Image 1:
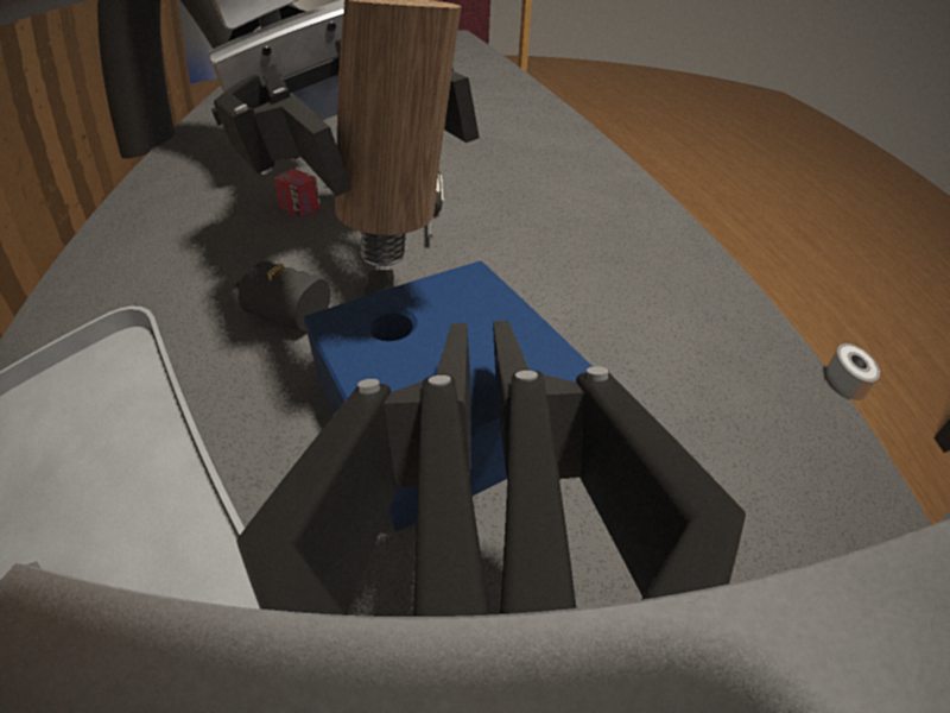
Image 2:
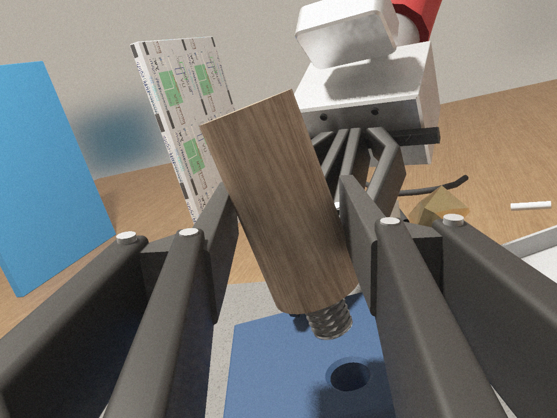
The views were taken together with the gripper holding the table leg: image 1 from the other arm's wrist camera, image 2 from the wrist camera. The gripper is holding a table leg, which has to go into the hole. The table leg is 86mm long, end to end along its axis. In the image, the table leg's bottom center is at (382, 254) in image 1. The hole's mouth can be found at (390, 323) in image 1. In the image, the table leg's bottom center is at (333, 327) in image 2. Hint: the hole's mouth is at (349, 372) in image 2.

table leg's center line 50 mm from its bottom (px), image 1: (391, 117)
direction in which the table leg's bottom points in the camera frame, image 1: [-0.15, 0.72, 0.68]
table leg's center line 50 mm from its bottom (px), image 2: (285, 207)
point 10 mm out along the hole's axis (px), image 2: (343, 352)
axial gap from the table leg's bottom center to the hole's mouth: 27 mm
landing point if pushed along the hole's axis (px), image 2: (348, 384)
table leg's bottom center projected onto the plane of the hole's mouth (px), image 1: (387, 313)
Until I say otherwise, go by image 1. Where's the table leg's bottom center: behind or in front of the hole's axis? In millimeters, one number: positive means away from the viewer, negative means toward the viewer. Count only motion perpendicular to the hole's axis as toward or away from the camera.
6
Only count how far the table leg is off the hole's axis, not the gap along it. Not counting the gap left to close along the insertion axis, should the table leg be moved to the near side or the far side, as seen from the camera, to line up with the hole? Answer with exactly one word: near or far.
near
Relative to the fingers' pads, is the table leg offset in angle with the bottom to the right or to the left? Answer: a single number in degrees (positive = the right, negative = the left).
-17.9
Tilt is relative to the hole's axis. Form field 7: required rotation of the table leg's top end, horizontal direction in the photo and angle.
Left, 6.4°
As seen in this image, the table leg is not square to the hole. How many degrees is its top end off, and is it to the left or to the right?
6.4 degrees, to the right
